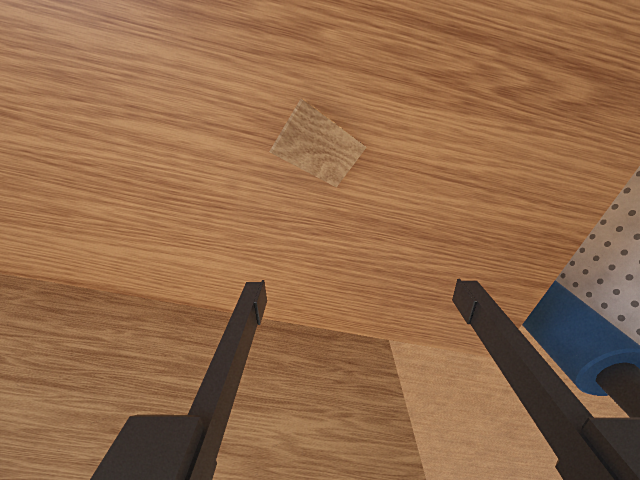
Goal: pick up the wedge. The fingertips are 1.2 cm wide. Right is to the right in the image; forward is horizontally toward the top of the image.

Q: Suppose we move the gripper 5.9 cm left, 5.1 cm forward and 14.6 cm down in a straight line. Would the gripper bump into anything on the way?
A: Yes.
